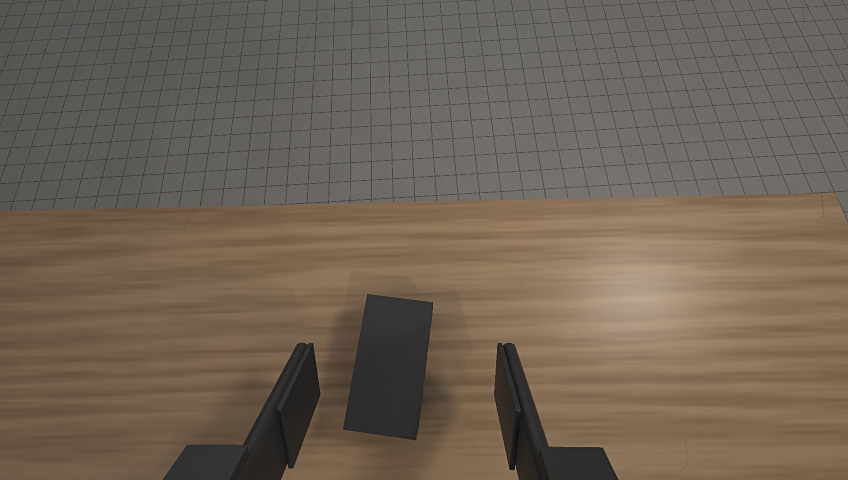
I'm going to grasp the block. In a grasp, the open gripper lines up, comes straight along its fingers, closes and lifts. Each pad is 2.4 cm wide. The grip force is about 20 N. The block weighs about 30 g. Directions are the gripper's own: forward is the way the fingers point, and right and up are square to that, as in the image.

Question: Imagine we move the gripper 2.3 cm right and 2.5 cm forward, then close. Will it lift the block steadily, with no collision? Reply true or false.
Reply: false
